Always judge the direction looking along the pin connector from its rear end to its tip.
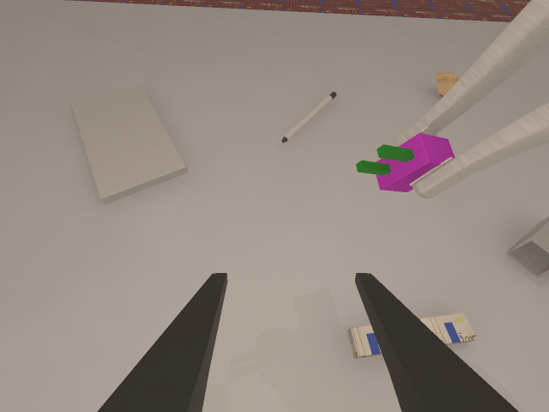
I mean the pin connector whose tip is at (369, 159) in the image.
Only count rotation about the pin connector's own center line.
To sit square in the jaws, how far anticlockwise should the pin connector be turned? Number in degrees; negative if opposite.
-15.6
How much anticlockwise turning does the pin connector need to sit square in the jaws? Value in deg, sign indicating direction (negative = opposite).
-15.6
